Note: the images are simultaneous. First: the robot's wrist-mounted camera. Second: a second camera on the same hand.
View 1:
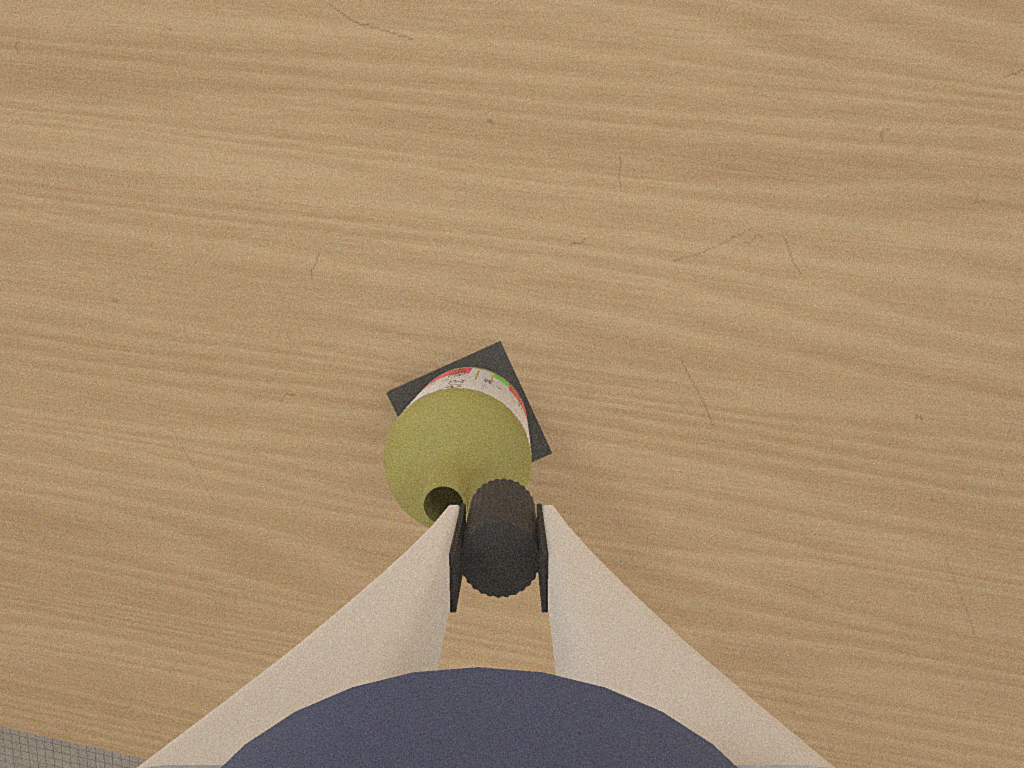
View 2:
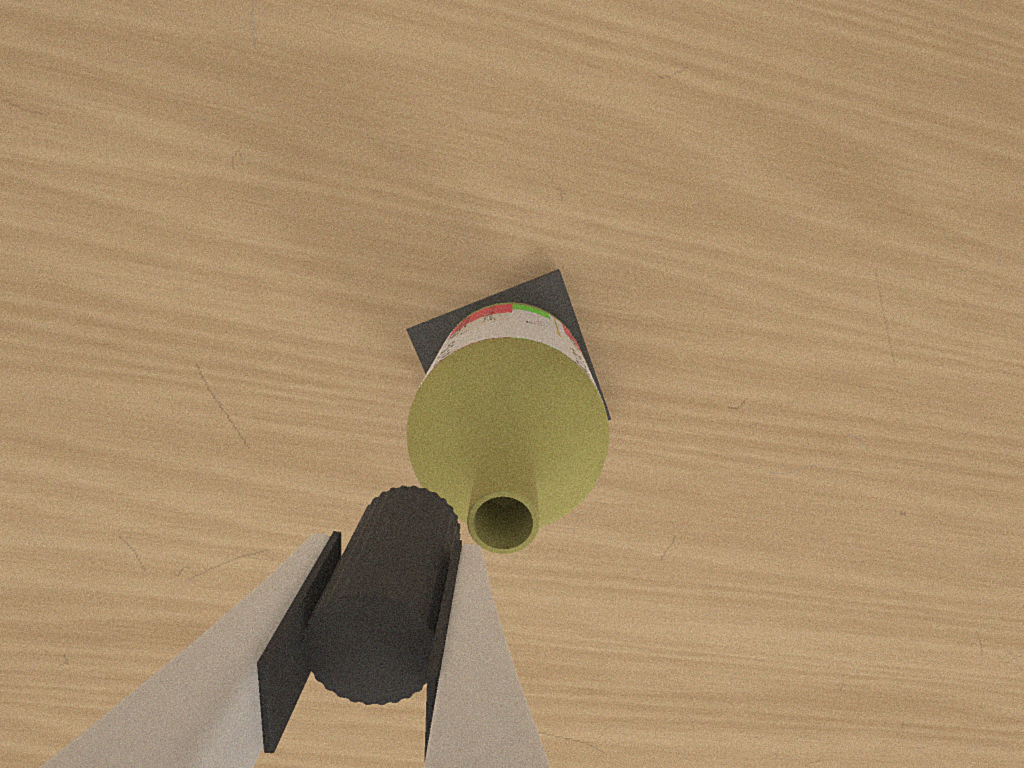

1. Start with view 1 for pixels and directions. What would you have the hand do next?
Move the held cap 15 mm left and 3 mm to the far side. Then guide it straight on.
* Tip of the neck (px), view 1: [443, 505]
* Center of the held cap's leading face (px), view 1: [502, 509]
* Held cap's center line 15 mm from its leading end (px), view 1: [501, 534]
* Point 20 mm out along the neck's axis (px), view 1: [433, 538]
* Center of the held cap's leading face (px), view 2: [411, 530]
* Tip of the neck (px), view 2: [503, 523]
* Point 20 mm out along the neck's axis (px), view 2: [499, 598]
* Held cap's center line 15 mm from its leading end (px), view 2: [392, 586]
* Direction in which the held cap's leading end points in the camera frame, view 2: [0.01, -0.30, 0.96]
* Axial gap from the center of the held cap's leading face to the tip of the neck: 4 mm
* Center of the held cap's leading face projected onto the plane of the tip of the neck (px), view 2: [415, 518]
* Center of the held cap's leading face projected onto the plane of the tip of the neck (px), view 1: [502, 504]
